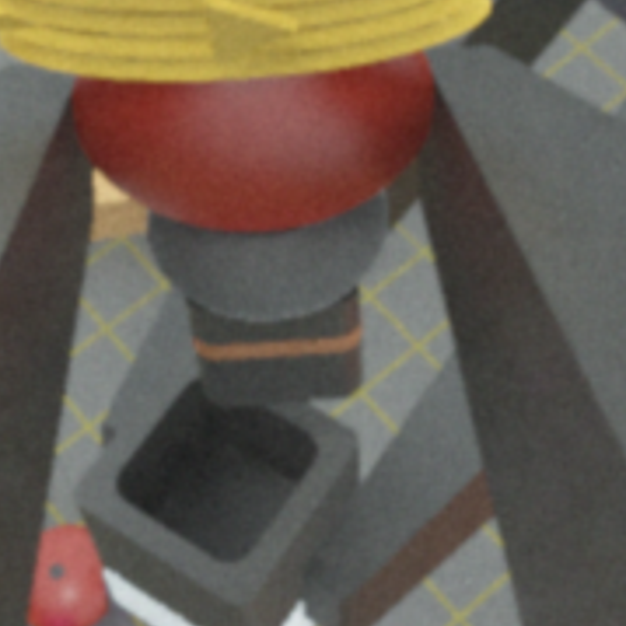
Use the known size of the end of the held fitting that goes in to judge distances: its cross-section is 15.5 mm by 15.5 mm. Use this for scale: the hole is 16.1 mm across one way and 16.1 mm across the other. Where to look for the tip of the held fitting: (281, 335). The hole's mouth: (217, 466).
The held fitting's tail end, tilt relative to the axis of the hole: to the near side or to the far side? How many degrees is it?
0°
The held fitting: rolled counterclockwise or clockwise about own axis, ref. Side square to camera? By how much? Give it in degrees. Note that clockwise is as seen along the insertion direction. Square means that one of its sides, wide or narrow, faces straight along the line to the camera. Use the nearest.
4° clockwise
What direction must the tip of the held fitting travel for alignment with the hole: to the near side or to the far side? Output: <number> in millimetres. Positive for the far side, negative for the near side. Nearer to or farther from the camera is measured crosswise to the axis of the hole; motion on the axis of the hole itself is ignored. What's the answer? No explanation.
-8.1
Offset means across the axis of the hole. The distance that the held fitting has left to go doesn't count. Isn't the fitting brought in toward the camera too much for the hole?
No
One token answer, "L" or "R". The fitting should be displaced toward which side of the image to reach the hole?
L
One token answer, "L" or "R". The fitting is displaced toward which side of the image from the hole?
R
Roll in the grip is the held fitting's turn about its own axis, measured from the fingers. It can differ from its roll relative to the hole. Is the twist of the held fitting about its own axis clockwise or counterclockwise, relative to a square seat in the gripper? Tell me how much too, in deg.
0°
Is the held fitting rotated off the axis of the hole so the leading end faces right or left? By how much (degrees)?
0°
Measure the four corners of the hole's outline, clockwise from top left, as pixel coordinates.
(199, 367), (328, 443), (236, 573), (104, 489)
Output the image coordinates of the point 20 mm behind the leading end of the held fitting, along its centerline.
(268, 225)
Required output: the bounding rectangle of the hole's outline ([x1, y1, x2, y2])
[104, 367, 328, 573]
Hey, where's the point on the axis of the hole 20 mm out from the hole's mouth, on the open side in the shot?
(196, 372)
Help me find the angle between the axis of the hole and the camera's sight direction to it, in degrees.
25
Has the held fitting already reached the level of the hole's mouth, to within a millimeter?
no
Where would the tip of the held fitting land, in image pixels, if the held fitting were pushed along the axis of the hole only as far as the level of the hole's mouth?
(286, 380)
